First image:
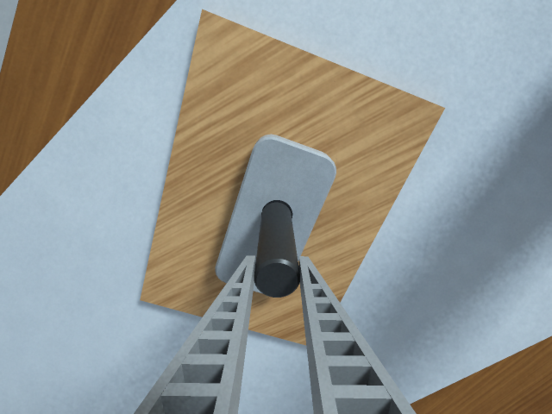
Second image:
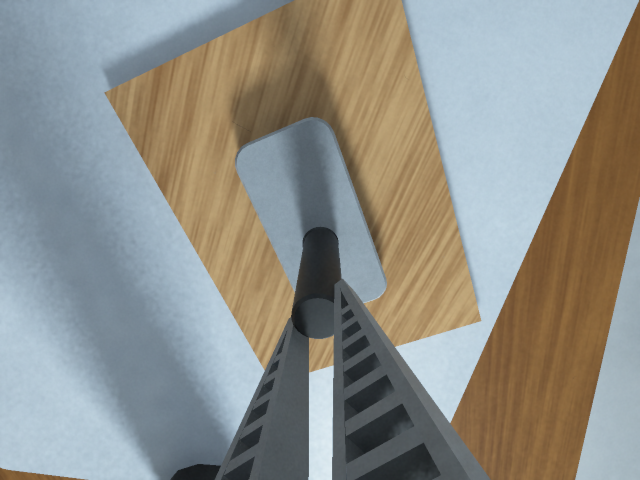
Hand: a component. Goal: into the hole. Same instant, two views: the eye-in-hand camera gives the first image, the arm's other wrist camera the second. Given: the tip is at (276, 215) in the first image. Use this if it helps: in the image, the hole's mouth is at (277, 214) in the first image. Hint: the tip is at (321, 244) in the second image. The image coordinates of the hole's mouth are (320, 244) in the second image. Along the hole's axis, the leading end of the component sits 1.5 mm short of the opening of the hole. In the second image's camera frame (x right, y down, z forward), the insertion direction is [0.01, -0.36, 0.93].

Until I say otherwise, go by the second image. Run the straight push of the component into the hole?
Yes. It's lined up and straight, so slide it straight in.
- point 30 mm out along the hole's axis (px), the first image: (277, 236)
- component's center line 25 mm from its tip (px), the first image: (276, 233)
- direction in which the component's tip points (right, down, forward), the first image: [0.00, -0.35, 0.94]
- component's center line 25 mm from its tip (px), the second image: (320, 264)
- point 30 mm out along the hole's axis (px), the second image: (319, 268)
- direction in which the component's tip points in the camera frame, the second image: [0.02, -0.36, 0.93]
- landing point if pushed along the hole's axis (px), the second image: (321, 243)
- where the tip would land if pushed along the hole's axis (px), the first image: (276, 214)
